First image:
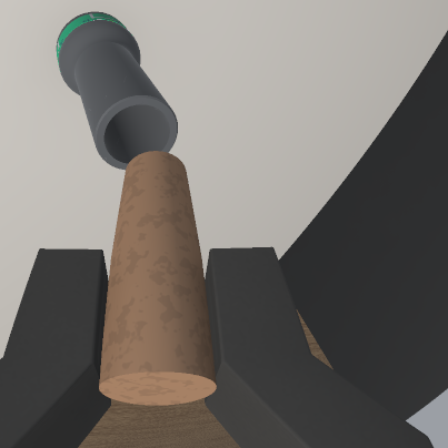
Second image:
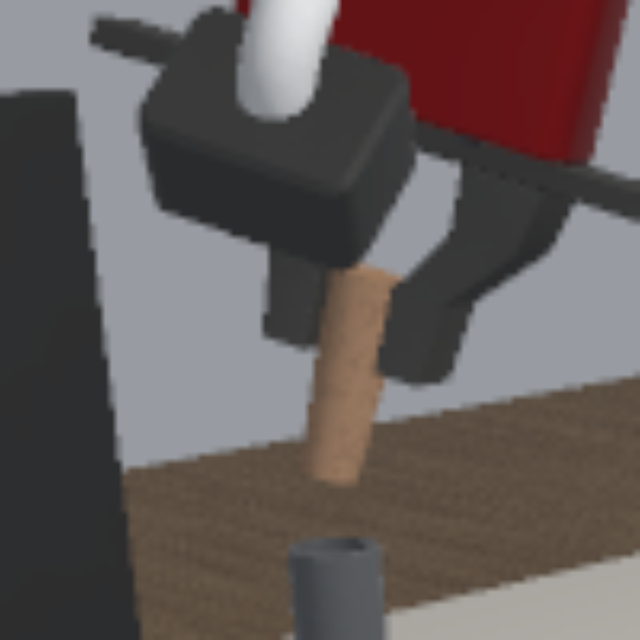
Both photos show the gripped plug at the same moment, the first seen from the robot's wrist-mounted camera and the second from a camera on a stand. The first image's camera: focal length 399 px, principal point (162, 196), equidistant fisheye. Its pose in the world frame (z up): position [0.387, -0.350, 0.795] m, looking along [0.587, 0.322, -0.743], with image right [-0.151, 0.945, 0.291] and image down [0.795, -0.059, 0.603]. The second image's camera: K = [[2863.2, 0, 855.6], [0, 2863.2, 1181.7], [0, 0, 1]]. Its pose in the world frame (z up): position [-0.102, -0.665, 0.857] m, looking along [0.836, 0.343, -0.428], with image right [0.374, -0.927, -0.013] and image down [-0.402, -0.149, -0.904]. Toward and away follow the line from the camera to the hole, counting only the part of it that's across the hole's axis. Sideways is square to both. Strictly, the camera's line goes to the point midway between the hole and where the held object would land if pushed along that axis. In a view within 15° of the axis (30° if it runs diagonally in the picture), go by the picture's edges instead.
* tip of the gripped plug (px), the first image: (155, 174)
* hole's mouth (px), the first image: (137, 135)
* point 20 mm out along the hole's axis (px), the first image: (162, 185)
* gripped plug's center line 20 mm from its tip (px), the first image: (156, 254)
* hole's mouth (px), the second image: (333, 546)
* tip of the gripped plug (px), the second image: (328, 475)
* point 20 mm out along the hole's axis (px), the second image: (324, 452)
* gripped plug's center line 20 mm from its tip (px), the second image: (347, 383)
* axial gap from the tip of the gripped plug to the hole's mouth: 15 mm
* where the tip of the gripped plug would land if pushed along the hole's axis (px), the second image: (334, 545)
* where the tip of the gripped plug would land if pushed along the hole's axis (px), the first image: (137, 138)
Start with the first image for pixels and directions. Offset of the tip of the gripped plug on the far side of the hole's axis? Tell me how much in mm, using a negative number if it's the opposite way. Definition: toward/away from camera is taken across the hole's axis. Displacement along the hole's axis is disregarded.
1
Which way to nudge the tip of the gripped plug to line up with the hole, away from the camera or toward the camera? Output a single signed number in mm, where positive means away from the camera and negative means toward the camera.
-1
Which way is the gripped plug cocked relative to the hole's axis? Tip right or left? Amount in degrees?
right, 17.0°
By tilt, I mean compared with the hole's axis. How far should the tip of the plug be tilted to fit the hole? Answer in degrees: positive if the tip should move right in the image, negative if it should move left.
-17.0°
